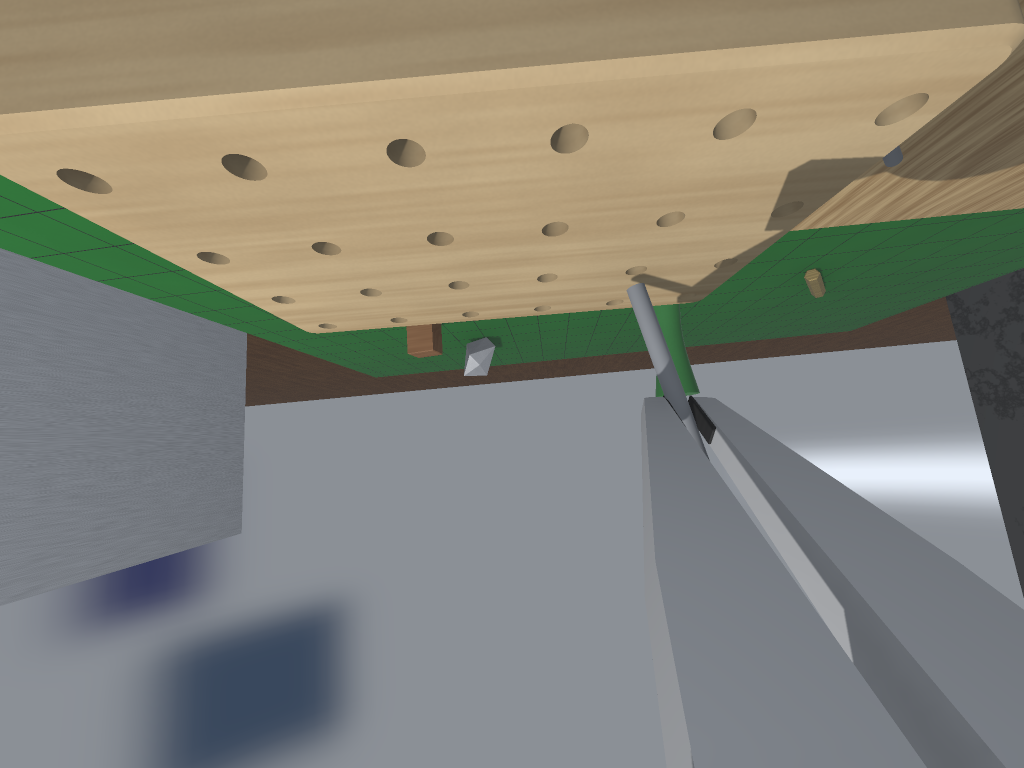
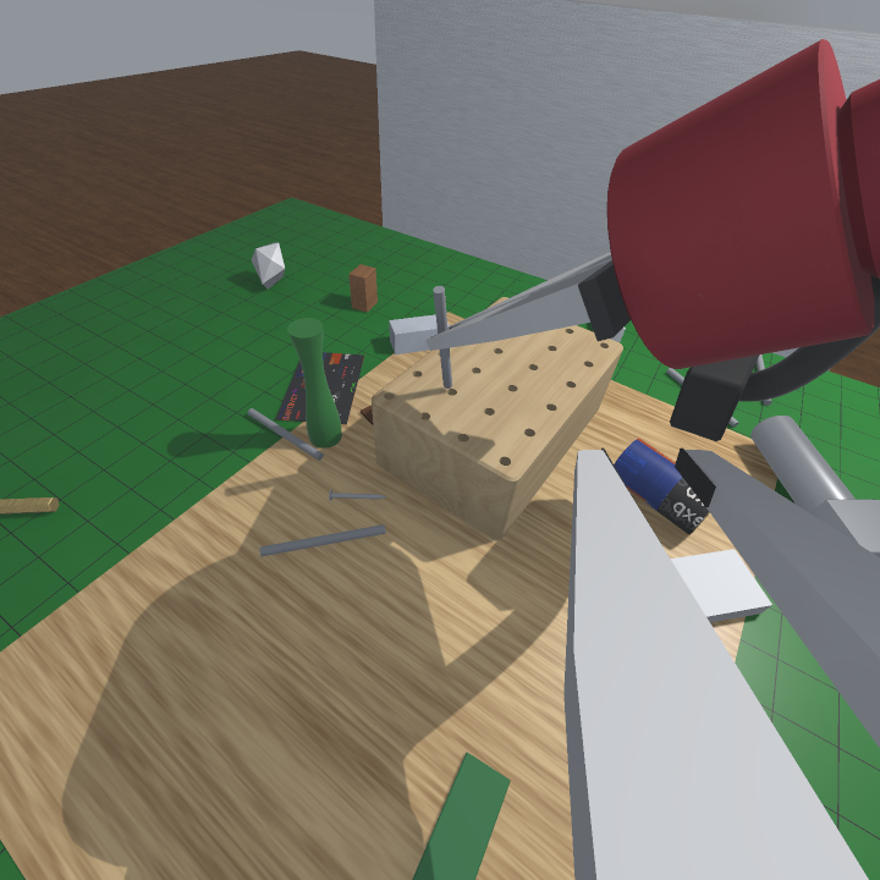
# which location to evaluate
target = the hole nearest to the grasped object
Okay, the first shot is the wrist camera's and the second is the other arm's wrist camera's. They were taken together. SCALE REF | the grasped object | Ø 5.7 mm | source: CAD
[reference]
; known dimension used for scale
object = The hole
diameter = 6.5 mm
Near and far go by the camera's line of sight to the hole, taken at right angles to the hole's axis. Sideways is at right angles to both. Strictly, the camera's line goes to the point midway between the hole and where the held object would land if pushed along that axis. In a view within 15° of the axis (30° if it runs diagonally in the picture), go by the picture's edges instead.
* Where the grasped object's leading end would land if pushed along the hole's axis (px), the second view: (447, 390)
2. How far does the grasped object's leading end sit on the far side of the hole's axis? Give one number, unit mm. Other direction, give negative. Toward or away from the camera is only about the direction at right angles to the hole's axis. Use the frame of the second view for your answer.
1.6
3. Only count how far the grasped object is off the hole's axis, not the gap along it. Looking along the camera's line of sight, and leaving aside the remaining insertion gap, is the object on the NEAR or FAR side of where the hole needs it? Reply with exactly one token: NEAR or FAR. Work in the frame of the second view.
FAR
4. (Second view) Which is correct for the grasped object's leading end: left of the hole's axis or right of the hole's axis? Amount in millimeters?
2.9 mm left
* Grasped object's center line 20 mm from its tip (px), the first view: (656, 345)
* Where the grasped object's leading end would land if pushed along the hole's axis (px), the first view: (633, 275)
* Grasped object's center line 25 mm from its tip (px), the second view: (445, 357)
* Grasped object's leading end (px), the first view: (635, 287)
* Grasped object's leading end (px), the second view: (447, 385)
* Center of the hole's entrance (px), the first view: (636, 270)
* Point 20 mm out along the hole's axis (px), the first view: (644, 332)
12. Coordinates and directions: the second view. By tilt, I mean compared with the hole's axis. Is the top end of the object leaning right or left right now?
Left
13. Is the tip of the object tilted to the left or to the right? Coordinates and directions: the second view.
The tip is tilted to the right.
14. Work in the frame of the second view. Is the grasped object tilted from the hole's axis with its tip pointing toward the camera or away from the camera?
Away
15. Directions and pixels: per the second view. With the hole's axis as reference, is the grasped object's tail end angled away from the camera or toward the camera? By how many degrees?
10.3° toward
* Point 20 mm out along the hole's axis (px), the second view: (454, 366)
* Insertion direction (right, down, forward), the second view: [-0.05, 0.69, 0.72]
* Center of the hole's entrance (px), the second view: (452, 392)
